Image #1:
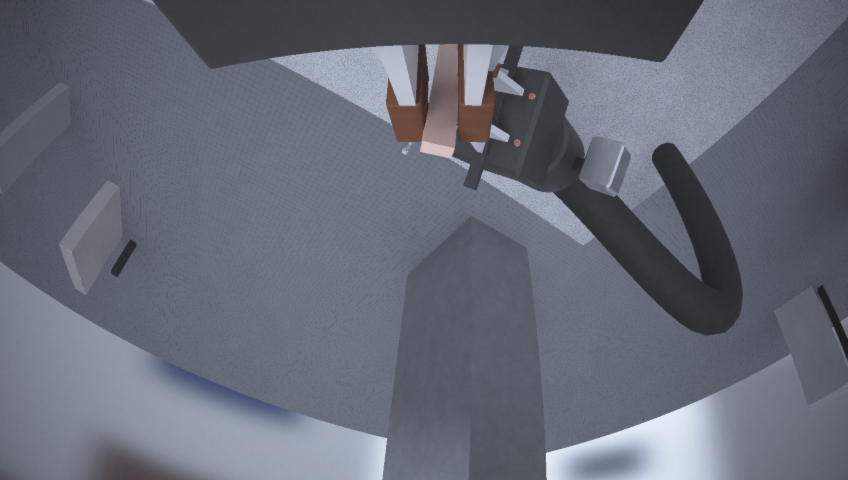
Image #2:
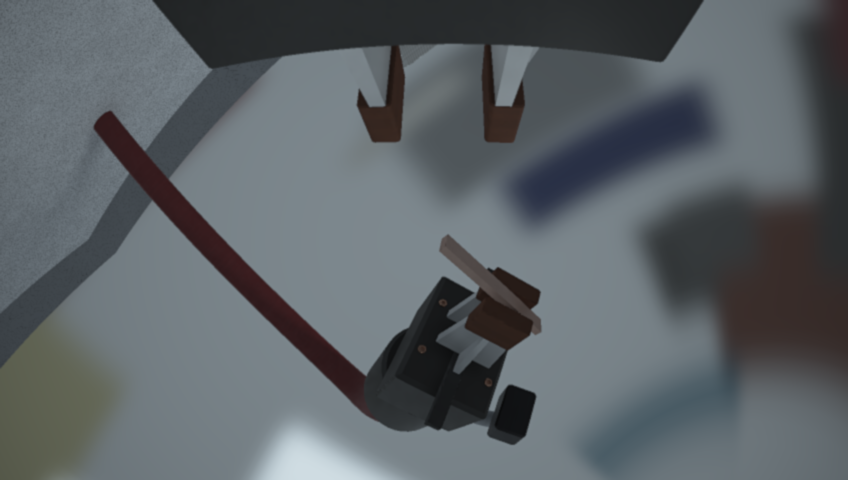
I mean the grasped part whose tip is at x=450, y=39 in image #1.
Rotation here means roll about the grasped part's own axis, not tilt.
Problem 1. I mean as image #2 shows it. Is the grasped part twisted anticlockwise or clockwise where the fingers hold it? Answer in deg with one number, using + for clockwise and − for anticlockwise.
-14

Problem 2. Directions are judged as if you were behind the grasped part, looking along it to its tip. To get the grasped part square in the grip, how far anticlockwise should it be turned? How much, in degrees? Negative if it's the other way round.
+14

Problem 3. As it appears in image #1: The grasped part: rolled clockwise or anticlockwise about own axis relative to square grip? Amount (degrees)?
clockwise, 14 degrees
